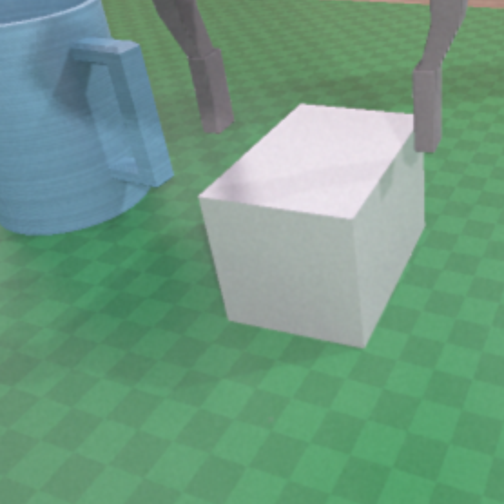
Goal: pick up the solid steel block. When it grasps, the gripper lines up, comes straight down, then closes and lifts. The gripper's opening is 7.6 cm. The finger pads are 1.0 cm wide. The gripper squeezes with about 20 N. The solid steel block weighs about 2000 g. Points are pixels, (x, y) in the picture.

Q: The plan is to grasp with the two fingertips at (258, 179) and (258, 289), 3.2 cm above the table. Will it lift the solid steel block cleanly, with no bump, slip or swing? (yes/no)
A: no
